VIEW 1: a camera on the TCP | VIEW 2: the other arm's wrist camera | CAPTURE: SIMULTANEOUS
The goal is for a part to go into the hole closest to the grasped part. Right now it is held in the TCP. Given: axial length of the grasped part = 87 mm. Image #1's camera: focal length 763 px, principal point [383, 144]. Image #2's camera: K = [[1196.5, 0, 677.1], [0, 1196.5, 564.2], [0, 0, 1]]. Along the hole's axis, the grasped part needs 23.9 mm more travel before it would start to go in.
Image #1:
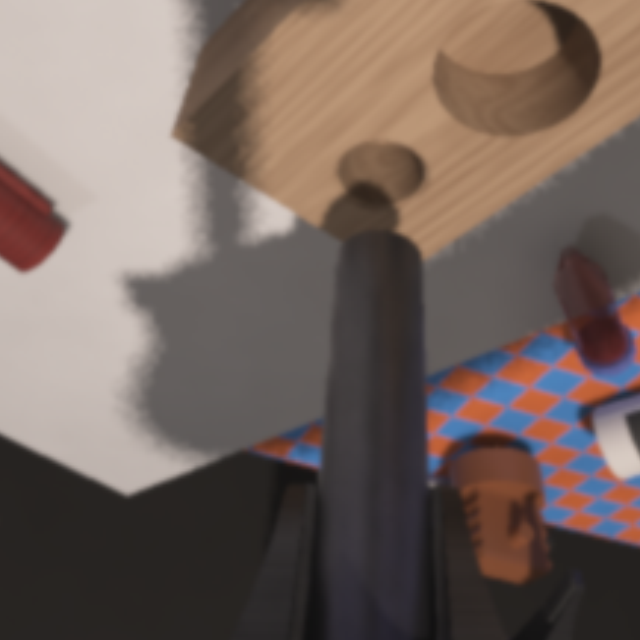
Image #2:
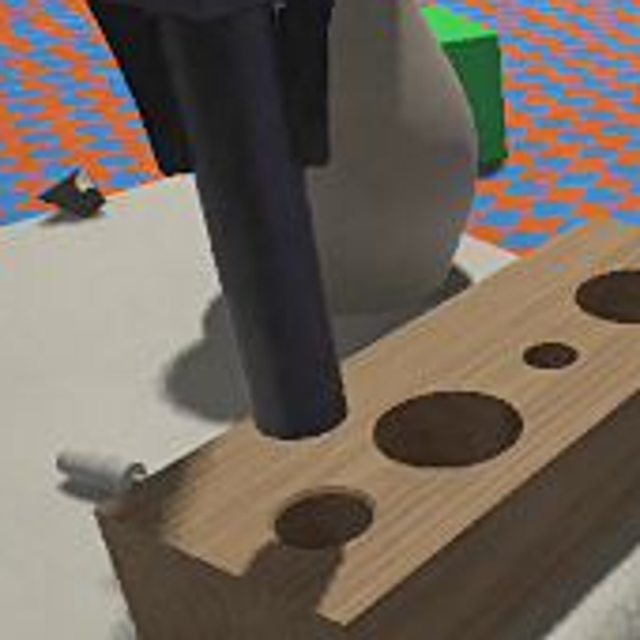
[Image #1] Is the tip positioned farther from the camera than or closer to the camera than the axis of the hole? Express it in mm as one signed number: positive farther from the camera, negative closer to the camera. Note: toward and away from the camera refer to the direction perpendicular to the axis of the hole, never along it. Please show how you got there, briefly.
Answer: Image #1: tip at [379, 259], hole at [381, 177]
Image #2: tip at [301, 415], hole at [322, 516]
Let g be the gap along the axis, d the offset away from image #1's camera, and s the offset to the right in image #1
s ≈ -0.1 mm
In image #1 it looks 16.6 mm out along the axis: 0.68 g + 0.73 d = 16.6
In image #2 it looks 19.5 mm out along the axis: 0.82 g - 0.56 d - 0.08 s = 19.5
Solving: g = 24.0 mm, d = 0.4 mm
Answer: 0.4
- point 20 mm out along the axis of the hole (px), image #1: [379, 243]
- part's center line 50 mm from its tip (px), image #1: [373, 510]
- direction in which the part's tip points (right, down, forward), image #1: [0.01, -0.65, 0.76]
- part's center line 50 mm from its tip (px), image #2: [245, 153]
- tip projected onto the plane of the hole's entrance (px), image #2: [322, 517]
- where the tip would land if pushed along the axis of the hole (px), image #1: [381, 178]
